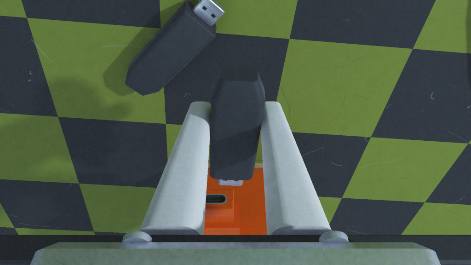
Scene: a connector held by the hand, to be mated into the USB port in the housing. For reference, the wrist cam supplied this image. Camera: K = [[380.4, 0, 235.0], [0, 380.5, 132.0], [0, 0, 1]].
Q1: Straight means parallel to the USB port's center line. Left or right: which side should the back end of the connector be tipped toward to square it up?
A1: Left
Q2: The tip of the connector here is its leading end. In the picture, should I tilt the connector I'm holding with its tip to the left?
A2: No
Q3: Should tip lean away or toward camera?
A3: toward
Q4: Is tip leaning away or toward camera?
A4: away
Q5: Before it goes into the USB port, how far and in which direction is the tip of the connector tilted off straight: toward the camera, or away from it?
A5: 3° away from the camera
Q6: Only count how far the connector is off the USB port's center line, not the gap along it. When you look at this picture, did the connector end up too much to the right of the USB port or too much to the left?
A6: right
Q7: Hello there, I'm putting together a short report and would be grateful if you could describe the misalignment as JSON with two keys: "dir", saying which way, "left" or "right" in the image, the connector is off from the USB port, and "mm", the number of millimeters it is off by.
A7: {"dir": "right", "mm": 6.1}
